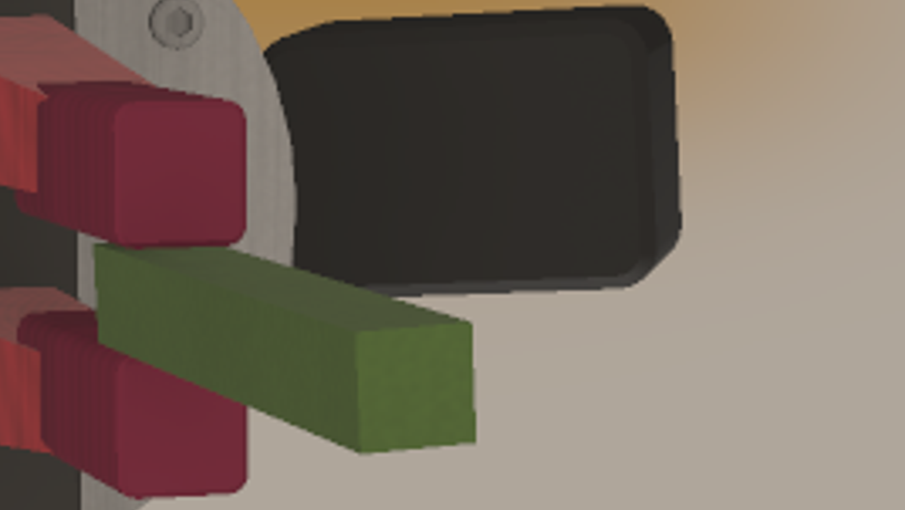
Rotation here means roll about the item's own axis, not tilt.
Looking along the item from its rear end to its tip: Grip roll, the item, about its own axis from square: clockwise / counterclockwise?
Clockwise

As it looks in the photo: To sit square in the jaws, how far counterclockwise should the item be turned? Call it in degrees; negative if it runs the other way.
-2.6

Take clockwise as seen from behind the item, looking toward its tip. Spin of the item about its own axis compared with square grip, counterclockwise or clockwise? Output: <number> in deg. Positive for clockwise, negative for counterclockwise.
2.6

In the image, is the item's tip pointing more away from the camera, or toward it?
Toward
